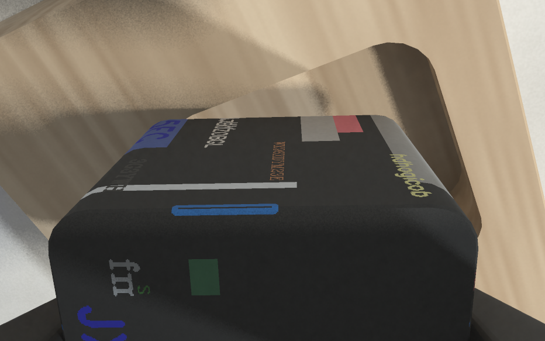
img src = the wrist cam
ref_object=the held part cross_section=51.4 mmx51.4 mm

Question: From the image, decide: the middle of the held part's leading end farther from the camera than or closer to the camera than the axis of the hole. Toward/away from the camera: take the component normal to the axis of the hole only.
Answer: farther

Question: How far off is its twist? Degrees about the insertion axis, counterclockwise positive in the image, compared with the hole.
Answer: -21.9

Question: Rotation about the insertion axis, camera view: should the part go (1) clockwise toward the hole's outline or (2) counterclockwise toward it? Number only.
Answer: 2

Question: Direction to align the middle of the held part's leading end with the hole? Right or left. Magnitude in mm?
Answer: 12 mm right

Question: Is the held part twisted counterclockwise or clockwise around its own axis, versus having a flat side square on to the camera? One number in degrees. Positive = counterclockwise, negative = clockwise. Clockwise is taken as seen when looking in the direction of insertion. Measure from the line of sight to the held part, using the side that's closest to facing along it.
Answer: +5.0

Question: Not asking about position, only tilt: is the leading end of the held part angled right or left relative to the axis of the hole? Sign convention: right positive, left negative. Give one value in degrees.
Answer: -2.1

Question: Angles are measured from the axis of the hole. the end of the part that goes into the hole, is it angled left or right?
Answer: left

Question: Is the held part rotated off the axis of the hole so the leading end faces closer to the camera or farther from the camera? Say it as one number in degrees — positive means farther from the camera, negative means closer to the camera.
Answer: +15.7

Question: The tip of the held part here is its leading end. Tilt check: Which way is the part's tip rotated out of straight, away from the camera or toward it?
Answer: The tip is rotated 15.7° away from the camera.

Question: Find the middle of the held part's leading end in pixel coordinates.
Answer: (275, 237)

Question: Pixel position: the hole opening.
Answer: (330, 190)

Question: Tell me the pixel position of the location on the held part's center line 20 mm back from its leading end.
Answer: (272, 288)

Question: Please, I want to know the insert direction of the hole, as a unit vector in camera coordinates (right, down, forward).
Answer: [0.07, -0.56, 0.82]

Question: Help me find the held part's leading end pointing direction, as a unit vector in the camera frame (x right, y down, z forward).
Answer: [0.03, -0.32, 0.95]

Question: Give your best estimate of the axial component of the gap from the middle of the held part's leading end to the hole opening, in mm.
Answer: 16

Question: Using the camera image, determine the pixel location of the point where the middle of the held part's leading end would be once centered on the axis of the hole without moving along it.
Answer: (331, 235)

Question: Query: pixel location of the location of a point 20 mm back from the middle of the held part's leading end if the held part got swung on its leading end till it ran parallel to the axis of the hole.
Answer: (268, 312)

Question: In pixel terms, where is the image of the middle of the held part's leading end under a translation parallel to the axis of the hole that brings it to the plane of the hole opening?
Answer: (280, 192)
